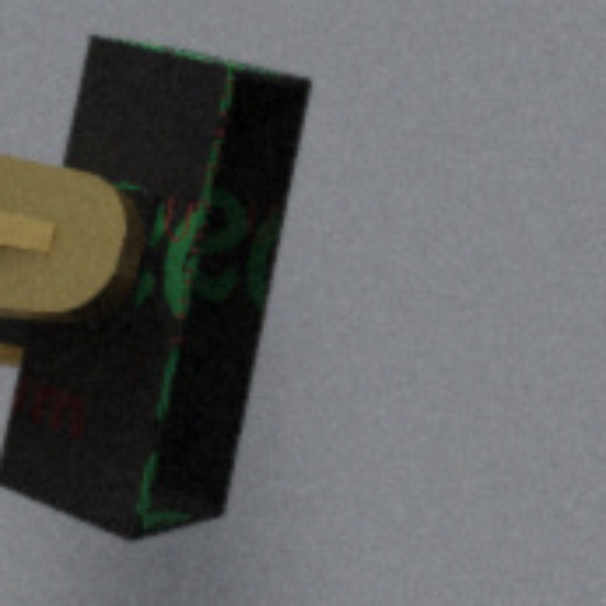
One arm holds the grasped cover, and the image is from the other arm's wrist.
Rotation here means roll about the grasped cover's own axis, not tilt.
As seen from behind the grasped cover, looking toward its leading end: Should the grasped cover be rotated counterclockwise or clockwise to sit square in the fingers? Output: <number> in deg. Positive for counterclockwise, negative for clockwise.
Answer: 17
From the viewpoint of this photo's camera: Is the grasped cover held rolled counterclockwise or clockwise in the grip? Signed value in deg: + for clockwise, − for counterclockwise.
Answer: -17
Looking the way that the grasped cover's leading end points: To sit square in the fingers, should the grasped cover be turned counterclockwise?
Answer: Yes
